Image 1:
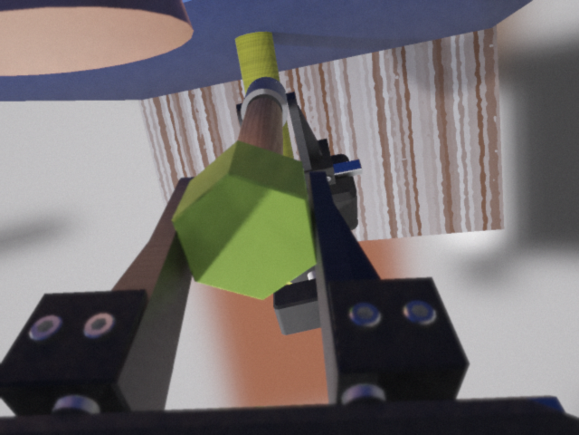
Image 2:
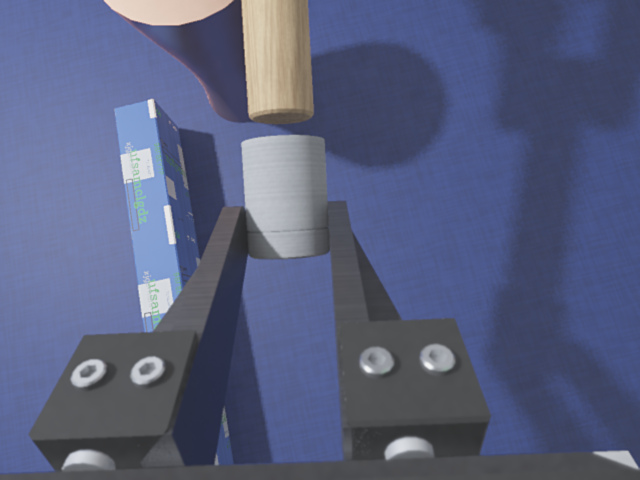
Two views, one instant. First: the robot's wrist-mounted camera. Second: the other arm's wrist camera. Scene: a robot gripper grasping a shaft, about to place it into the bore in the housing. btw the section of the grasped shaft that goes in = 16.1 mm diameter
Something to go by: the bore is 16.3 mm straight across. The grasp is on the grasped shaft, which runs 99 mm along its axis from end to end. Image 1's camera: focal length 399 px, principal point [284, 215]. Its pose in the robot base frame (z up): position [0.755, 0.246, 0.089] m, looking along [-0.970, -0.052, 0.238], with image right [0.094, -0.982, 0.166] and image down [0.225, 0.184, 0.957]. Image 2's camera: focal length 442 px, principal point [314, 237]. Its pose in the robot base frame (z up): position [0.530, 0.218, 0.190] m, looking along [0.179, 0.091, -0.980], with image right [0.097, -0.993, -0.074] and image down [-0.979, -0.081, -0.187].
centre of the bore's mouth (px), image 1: [264, 112]
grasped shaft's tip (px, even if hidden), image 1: [263, 116]
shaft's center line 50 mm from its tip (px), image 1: [258, 158]
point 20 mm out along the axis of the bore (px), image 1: [262, 125]
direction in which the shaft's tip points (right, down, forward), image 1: [-0.01, -0.49, 0.87]
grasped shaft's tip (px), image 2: [281, 118]
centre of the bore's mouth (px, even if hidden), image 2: [283, 142]
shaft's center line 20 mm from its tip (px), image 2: [277, 36]
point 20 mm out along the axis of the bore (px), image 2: [278, 60]
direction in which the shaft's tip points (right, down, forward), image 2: [0.05, 1.00, 0.07]
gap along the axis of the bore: 6 mm
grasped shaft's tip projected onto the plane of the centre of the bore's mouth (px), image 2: [283, 142]
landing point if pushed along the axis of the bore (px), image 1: [264, 112]
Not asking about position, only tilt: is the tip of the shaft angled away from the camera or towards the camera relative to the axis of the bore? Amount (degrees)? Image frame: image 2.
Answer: 0 degrees
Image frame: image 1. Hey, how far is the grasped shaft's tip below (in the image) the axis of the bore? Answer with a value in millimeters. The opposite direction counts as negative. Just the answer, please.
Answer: 0
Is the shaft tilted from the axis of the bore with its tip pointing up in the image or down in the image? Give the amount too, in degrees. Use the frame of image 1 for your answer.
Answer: 0 degrees
